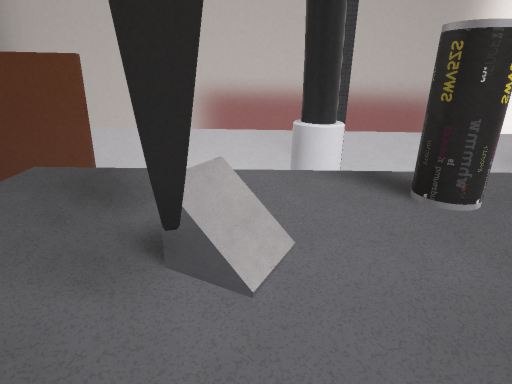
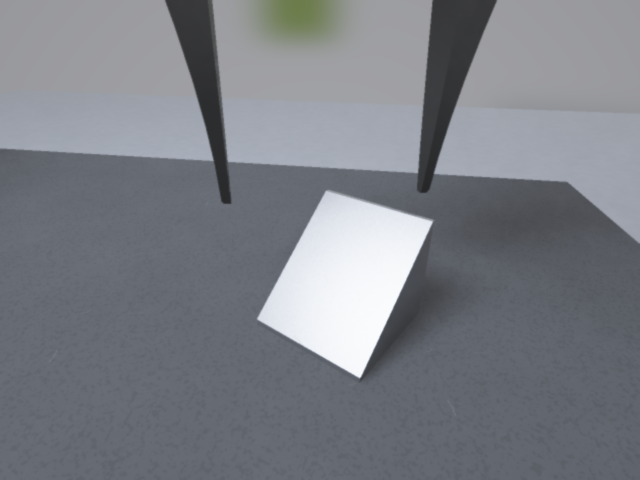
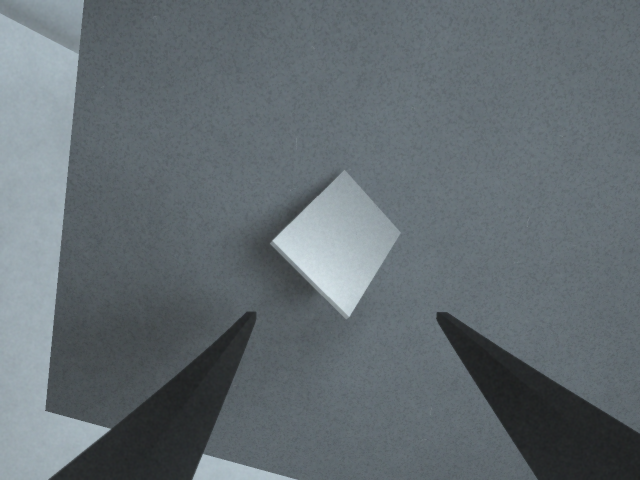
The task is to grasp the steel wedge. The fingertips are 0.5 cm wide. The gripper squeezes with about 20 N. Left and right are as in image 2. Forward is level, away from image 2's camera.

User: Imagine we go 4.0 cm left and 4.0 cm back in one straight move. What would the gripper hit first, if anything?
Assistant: The steel wedge
